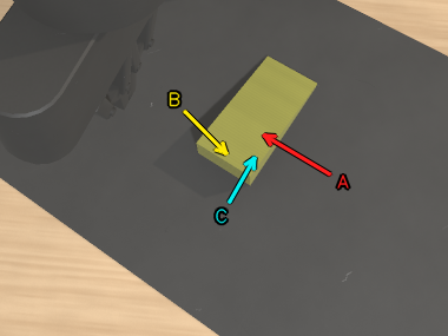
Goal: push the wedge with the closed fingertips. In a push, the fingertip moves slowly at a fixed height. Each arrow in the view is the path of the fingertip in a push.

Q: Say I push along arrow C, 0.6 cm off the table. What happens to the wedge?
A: It slides, and turns counterclockwise by about 15° (seen from above).
